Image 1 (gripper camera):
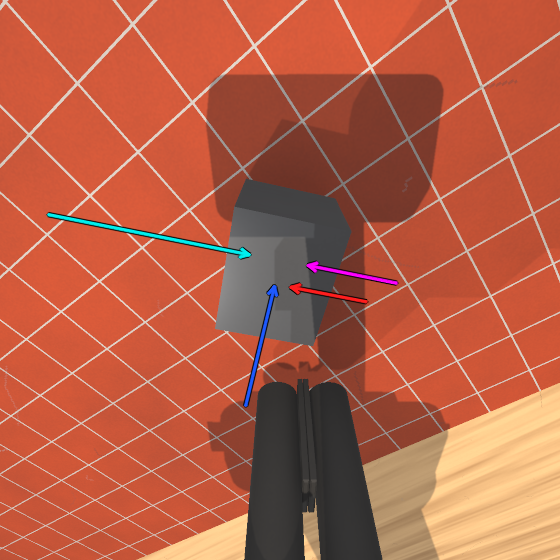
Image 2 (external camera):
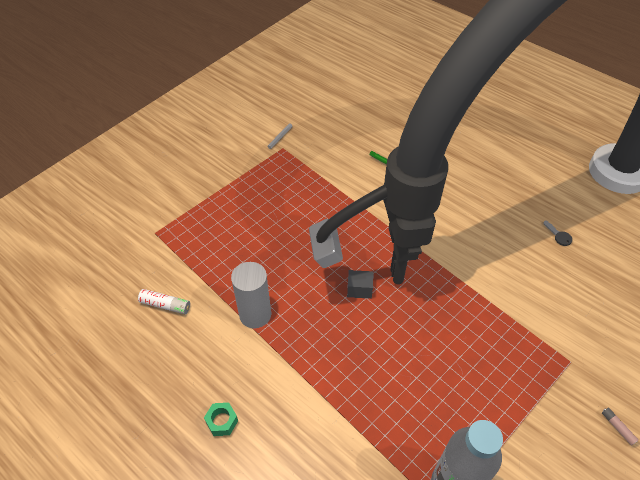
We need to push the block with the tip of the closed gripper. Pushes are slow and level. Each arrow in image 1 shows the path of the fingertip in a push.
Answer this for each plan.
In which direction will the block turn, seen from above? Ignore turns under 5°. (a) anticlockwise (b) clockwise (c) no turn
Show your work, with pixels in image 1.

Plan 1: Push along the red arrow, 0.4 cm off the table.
Center of mass: [278, 260]
Path: [366, 301] to [291, 287]
Looking along the push, its line passes 1.2 cm left of the center of mass.
Pushing on the left turns it clockwise.
Answer: b
